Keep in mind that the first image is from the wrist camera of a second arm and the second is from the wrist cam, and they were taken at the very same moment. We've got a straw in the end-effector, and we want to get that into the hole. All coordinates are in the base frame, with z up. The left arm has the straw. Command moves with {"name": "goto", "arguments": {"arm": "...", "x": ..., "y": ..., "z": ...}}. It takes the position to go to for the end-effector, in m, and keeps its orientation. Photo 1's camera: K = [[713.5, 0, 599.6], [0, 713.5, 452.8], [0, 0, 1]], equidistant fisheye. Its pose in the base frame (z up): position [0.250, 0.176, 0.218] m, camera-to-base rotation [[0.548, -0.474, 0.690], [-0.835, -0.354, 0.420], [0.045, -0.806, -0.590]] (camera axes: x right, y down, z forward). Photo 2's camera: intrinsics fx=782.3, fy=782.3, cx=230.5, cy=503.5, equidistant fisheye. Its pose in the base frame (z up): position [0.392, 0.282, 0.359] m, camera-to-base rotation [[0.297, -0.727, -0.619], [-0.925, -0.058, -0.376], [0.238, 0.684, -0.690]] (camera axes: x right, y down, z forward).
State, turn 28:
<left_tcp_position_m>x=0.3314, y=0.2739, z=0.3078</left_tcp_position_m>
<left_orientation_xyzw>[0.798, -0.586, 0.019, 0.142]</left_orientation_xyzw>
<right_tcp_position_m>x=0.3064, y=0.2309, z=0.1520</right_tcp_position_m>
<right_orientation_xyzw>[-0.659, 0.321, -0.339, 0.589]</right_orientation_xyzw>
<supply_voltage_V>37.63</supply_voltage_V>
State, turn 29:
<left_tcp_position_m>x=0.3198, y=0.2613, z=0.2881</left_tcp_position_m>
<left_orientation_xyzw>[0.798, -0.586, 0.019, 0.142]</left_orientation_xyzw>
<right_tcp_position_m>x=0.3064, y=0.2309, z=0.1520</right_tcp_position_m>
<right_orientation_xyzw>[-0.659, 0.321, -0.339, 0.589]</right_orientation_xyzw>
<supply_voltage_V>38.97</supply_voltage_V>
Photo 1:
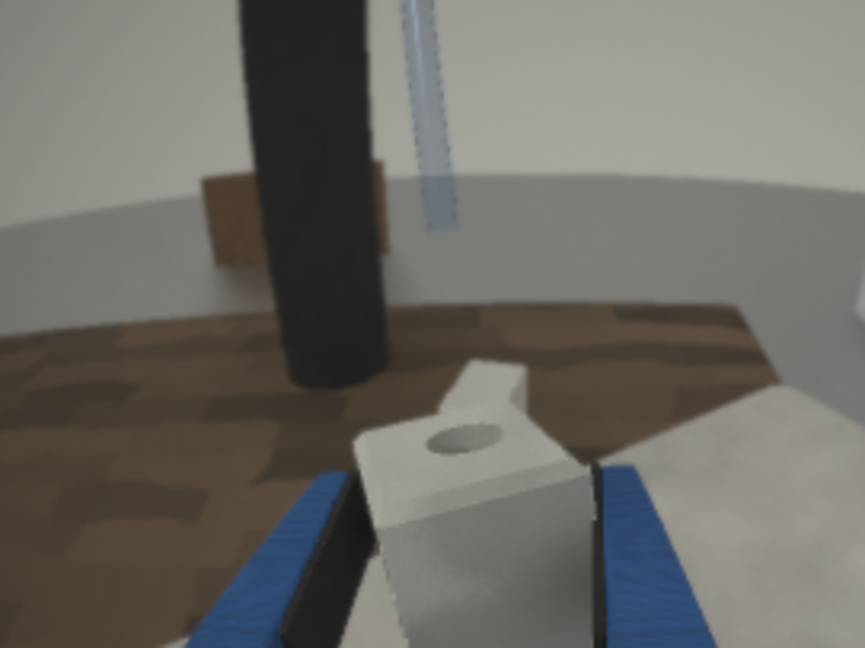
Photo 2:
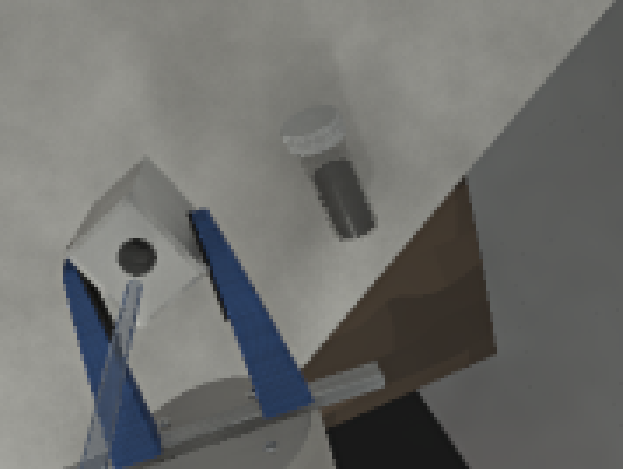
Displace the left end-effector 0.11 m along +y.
{"name": "goto", "arguments": {"arm": "left", "x": 0.3198, "y": 0.3713, "z": 0.2881}}
